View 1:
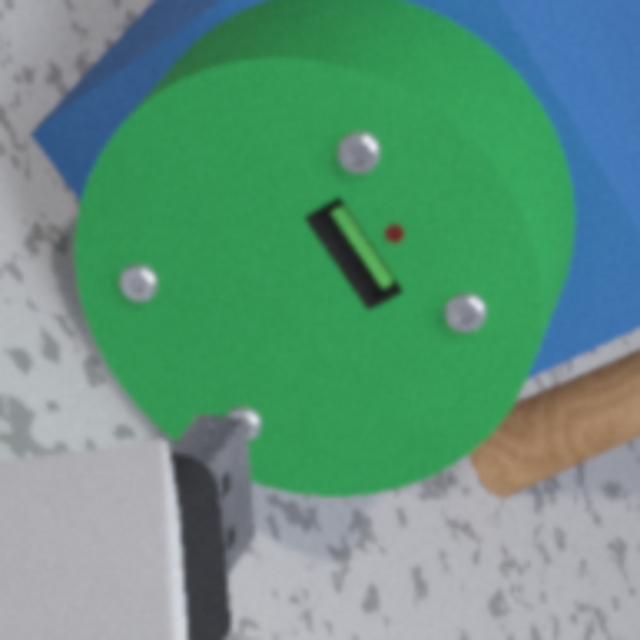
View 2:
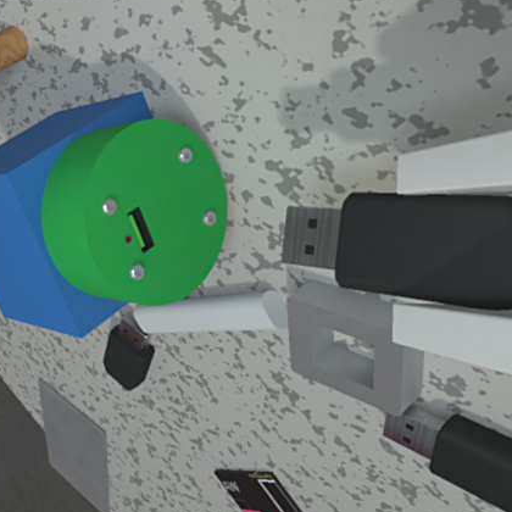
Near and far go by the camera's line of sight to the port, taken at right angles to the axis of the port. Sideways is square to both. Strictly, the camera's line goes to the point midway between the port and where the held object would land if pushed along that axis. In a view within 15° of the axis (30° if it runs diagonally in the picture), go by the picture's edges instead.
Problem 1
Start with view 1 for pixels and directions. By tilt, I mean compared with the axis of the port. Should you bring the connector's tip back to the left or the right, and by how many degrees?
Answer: The left, 4°

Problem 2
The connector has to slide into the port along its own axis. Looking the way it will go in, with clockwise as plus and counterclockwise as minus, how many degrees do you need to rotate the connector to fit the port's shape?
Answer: -31°
